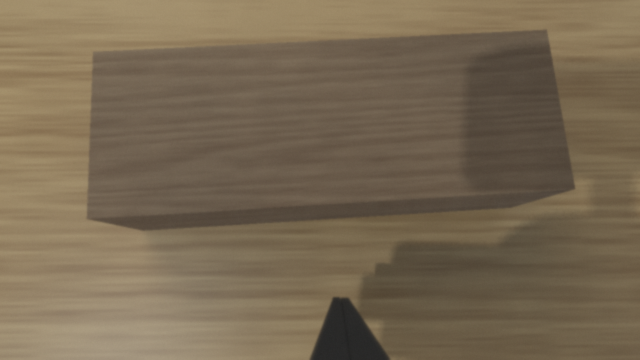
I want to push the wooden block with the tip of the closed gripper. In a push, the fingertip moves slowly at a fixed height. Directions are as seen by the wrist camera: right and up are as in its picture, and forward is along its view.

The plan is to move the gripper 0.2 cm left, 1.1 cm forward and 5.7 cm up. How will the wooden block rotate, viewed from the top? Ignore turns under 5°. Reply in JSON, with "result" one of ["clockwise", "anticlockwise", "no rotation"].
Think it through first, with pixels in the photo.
The push goes from (339, 319) to (333, 148).
In the photo, it goes mostly up.
The center of mass is at (326, 139). Projected to the push's height, it's at (328, 129).
The push's line passes through the center of mass.
Pushing up, through the center of mass, slides it with almost no turn.
Answer: {"result": "no rotation"}

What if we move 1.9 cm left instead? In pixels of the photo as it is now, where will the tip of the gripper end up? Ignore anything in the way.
(282, 319)

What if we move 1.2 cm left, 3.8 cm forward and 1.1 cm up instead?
(306, 262)
